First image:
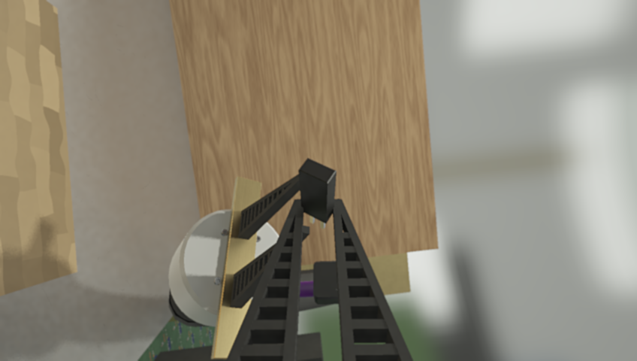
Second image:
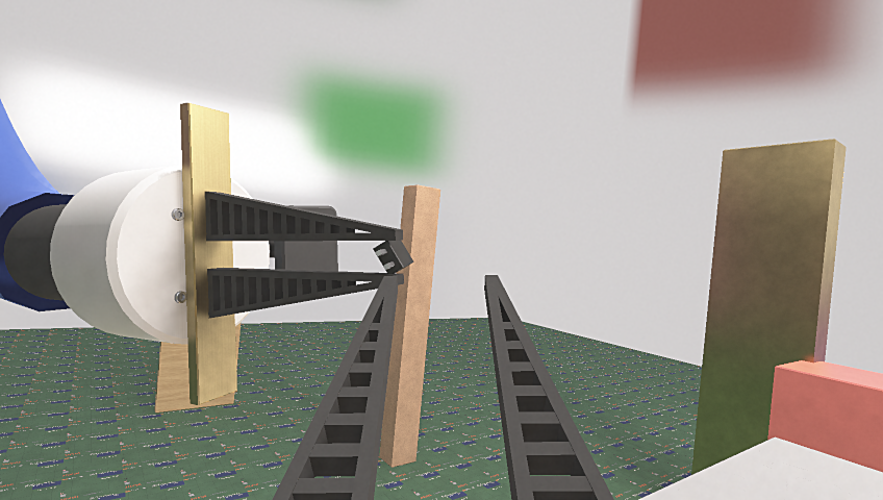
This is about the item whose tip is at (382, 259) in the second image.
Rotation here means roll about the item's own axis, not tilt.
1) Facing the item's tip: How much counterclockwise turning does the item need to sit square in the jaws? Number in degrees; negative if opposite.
-30

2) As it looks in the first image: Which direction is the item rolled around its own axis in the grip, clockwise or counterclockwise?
clockwise
